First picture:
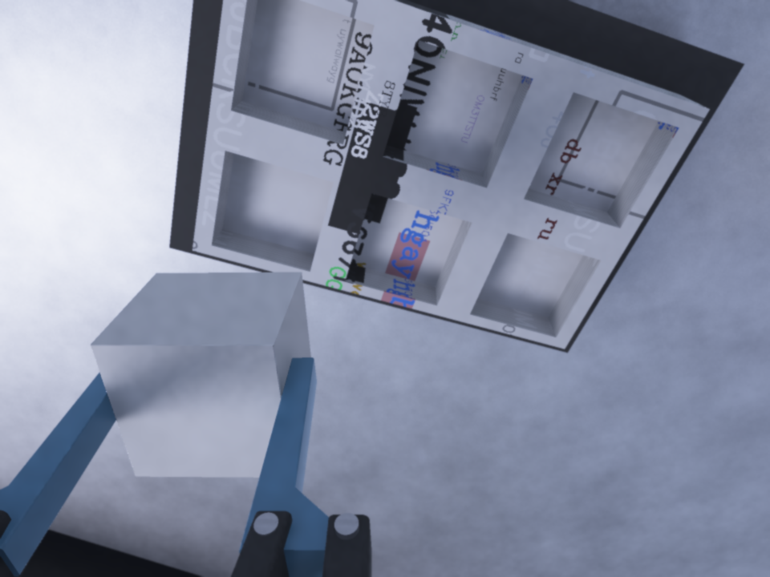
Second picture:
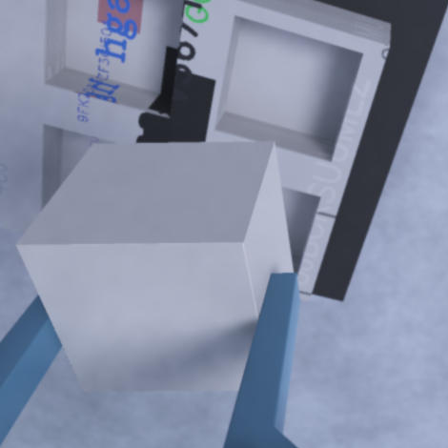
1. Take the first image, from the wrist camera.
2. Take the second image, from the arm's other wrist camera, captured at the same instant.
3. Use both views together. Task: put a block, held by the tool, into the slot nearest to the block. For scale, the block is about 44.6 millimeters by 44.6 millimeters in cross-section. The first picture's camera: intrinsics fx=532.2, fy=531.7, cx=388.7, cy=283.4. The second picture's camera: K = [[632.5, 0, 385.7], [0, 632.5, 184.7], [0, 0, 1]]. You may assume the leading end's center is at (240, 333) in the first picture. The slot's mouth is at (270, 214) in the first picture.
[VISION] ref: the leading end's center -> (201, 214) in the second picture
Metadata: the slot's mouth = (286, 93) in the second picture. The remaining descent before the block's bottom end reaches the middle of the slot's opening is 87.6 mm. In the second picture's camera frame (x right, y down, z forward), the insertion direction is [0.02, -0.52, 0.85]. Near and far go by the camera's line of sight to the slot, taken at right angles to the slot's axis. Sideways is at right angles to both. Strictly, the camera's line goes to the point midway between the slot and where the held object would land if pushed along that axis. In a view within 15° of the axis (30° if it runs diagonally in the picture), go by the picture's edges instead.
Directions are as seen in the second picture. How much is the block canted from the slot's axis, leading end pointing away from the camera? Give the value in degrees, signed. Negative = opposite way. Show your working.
Leading end at (201, 214)
30 mm back along its center line: (167, 295)
If it were straight, that would be at (164, 290)
The difference has a component of 4.7 px away from the camera
At about 3.29 px/mm, that's 4.7 / 3.29 = 1.4 mm
Its back end leans asin(1.4 / 30) = 3° that way, so its leading end points towards the camera
So: -3

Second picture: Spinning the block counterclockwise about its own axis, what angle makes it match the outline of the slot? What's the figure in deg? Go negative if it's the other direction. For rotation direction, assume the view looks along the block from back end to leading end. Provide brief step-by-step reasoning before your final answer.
Across its leading end, its midline runs from (117, 215) to (285, 213)
Matched to the slot, that would run from (114, 194) to (284, 234)
So it's rolled about 18° counterclockwise
So: -18

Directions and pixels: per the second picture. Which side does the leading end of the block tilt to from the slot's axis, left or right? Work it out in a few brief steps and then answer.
Leading end at (201, 214)
30 mm back along its center line: (167, 295)
If it were straight, that would be at (164, 290)
The difference has a component of 4.6 px right
At about 4.61 px/mm, that's 4.6 / 4.61 = 1.0 mm
Its back end leans asin(1.0 / 30) = 2° that way, so its leading end points left
So: Left

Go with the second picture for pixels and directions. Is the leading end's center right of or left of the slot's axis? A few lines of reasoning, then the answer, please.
Leading end at (201, 214), slot at (286, 93)
Gap along the axis ≈ 87.6 mm
Pushed straight in, it lands at (263, 86)
Its miss has a component of 23.6 px left
Scale that way ≈ 2.68 px/mm
Offset = 23.6 / 2.68 = 8.8 mm
So: Left
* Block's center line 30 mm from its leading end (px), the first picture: (209, 394)
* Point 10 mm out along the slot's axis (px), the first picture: (265, 224)
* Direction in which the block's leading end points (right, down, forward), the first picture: [0.03, -0.47, 0.88]
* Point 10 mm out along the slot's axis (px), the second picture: (281, 103)
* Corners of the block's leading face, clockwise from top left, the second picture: (93, 143), (274, 140), (294, 276), (138, 278)
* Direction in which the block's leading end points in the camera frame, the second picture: [0.01, -0.57, 0.82]
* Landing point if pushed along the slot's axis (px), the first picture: (289, 220)
